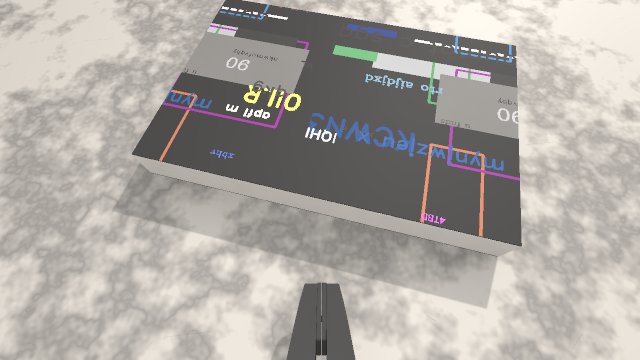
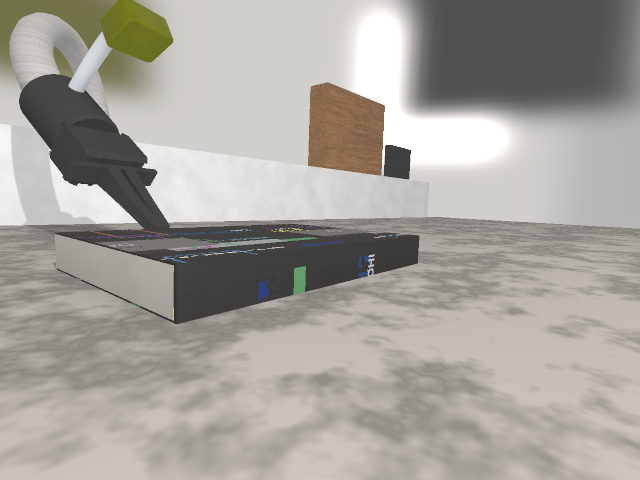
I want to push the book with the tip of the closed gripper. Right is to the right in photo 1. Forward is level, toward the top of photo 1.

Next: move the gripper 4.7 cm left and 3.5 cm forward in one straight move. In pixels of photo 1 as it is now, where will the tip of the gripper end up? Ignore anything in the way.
(236, 222)

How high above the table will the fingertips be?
1.7 cm

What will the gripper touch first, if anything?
Nothing
